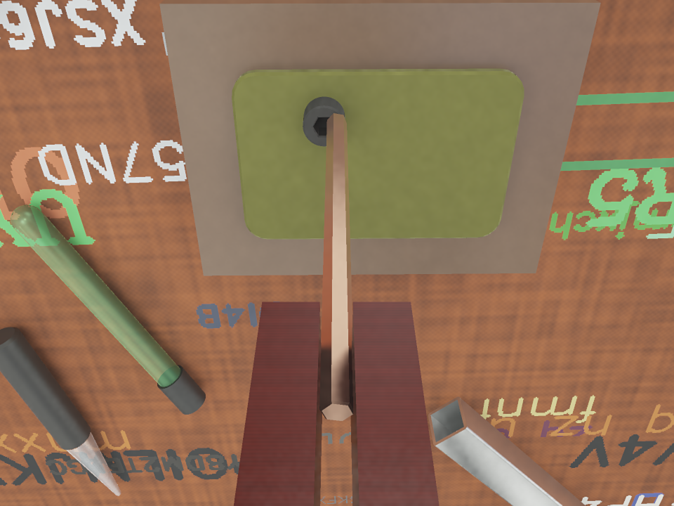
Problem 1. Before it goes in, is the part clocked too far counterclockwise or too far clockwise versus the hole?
clockwise
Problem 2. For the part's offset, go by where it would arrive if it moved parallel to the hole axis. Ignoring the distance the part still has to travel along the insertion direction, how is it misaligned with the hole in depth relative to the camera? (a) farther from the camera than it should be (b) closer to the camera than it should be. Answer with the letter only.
b
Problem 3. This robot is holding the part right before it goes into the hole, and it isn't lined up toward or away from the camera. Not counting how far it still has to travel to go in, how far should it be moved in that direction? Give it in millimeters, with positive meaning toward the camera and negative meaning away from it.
-1.4 mm
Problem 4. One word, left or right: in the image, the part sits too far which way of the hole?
right
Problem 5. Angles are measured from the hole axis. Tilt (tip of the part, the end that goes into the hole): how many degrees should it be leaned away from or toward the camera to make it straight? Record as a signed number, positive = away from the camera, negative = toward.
6.6°
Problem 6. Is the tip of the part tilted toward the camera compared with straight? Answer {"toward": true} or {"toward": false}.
{"toward": true}
